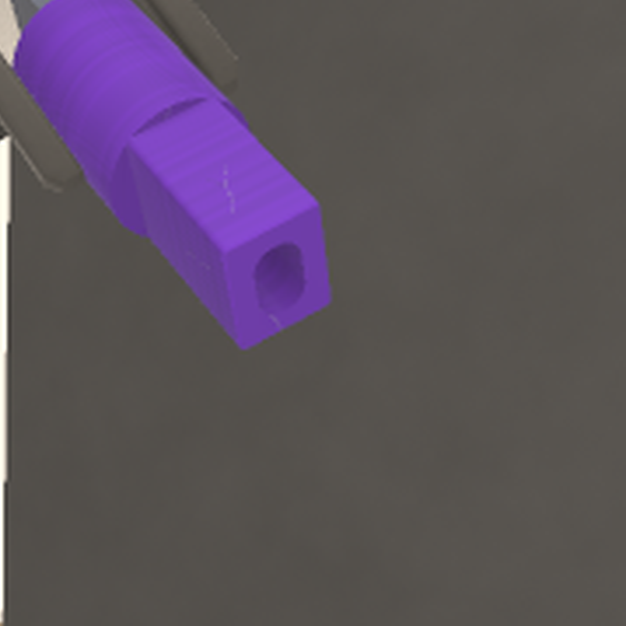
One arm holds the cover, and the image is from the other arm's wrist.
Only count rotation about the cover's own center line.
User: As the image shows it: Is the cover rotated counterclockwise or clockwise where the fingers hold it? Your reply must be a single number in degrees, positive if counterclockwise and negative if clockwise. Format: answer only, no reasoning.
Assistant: -5
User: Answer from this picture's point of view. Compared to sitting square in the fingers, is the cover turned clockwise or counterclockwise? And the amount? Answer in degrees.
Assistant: clockwise, 5°
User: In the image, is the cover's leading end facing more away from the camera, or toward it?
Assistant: toward
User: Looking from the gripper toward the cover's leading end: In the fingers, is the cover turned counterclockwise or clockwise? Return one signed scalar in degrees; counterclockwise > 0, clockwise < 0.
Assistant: 5
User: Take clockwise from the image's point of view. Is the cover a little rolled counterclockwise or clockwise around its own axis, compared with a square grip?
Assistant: clockwise
